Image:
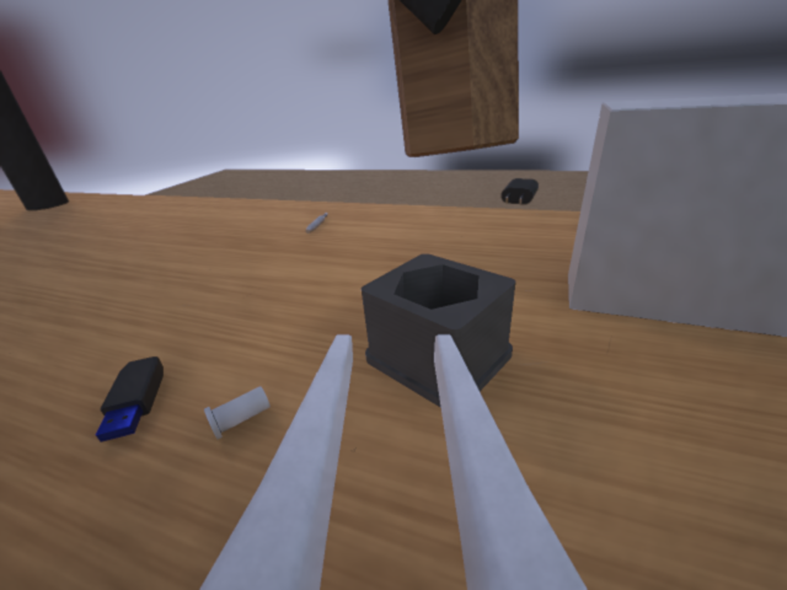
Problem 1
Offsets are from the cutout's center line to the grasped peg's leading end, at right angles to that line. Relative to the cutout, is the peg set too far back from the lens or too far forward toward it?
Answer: Too far forward toward the lens, 6 mm.

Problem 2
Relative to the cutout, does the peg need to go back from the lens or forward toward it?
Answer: Back from the lens, 6 mm.

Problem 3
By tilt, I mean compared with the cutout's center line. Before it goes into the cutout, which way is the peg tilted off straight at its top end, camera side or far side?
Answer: Far side

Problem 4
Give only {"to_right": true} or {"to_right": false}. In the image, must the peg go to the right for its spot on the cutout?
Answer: {"to_right": false}

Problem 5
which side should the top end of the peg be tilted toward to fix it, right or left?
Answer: right
